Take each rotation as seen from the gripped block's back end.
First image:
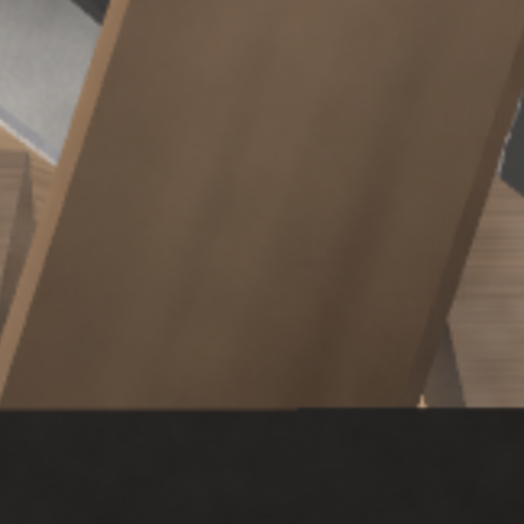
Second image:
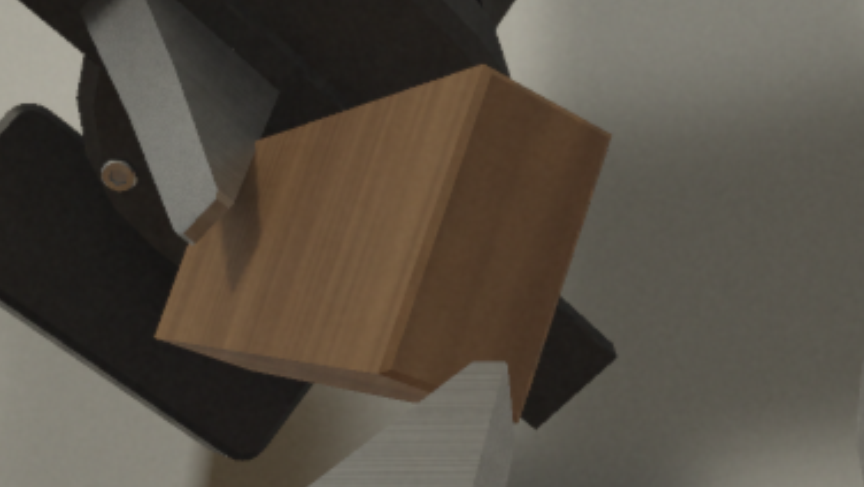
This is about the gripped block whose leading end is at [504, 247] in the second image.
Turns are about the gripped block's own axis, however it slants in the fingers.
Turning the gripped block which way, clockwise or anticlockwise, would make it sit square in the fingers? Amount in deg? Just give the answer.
anticlockwise, 18°
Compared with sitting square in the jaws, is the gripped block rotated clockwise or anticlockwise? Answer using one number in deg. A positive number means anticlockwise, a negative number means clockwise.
-18
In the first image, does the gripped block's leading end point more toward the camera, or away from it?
away
